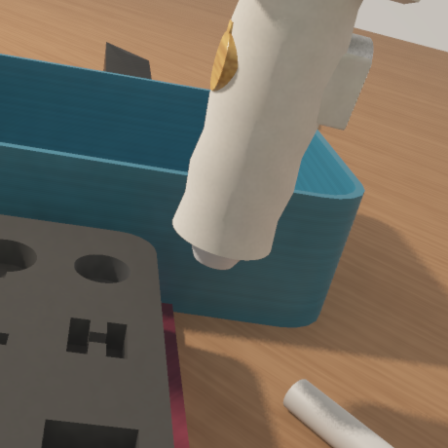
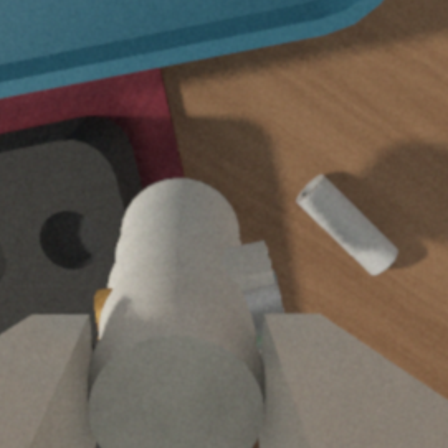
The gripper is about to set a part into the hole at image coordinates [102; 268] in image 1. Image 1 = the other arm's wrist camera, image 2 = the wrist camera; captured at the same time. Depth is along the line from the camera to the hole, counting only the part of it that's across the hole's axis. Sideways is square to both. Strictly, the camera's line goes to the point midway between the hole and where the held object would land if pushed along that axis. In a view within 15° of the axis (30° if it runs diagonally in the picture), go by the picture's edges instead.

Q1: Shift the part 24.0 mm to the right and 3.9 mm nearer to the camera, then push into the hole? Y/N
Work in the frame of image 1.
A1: No. That move goes the wrong way. Swing the part's back end 4 degrees to the left, pivoting on its tip. Move the part 24.0 mm to the left and 3.9 mm nearer to the camera. Then guide it straight in.
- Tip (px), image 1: (213, 258)
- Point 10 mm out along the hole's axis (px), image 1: (108, 228)
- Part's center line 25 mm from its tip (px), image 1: (248, 154)
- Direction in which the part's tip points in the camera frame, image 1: [-0.23, 0.84, 0.49]
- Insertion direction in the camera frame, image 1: [-0.17, 0.86, 0.49]
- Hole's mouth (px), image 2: (70, 240)
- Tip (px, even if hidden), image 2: (180, 226)
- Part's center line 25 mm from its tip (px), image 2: (179, 272)
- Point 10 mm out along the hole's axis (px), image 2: (59, 257)
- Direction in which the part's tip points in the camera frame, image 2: [-0.01, -0.48, 0.88]
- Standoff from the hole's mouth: 6.0 mm
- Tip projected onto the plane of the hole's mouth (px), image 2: (182, 217)
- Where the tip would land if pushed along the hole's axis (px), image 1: (207, 281)
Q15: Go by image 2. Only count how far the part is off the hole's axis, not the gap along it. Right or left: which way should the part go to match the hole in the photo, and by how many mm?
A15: Left, 19.2 mm
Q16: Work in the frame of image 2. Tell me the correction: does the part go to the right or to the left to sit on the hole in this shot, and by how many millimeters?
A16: To the left, 19.2 millimeters
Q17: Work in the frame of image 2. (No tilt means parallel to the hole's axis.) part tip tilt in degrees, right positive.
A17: -3
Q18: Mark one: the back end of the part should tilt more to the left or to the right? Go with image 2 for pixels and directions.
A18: left
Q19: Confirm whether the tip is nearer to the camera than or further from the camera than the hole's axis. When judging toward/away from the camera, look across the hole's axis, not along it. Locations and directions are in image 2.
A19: Nearer
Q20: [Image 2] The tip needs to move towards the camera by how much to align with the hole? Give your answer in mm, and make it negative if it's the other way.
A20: -14.9
